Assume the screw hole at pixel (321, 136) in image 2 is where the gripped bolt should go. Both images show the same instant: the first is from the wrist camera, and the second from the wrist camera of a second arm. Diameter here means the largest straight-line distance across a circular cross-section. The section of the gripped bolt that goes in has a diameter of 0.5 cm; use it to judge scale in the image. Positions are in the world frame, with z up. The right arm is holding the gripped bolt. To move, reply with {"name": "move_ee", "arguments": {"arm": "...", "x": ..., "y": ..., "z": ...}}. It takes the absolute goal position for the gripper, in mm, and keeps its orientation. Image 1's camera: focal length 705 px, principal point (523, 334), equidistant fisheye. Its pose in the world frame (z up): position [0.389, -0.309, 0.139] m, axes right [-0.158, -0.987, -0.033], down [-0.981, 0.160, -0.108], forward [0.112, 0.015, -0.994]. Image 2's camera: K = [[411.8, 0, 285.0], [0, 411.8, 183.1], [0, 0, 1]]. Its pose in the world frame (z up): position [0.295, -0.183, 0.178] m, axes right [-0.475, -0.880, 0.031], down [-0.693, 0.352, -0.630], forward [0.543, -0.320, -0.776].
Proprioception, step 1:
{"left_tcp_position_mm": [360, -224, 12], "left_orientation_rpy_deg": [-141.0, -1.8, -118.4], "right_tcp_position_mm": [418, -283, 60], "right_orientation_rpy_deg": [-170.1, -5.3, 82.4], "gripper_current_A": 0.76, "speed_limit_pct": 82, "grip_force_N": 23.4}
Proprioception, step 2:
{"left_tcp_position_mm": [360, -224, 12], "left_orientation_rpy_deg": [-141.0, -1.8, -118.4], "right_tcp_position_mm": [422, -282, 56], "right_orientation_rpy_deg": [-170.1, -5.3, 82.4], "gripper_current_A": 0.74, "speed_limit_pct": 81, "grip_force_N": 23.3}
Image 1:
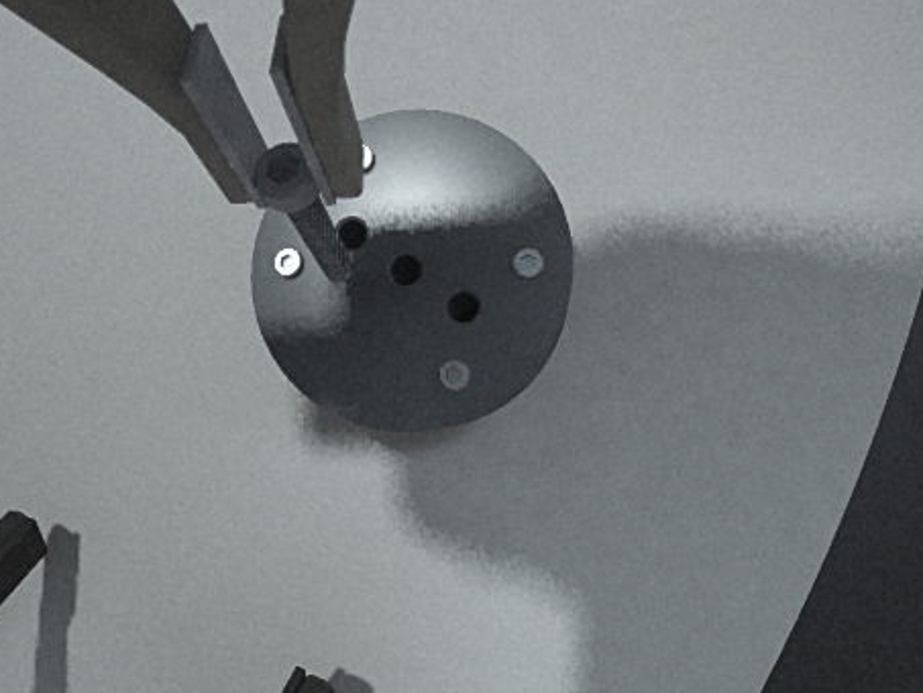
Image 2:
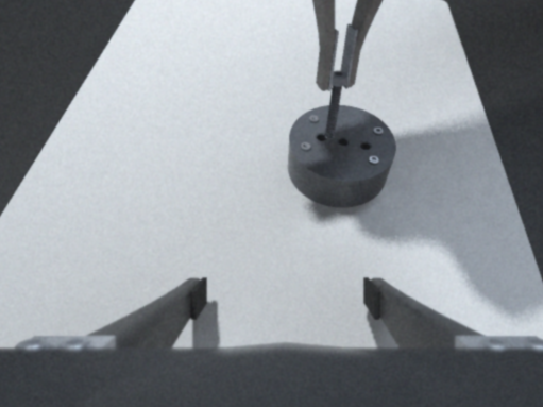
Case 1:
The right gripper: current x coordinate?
422 mm
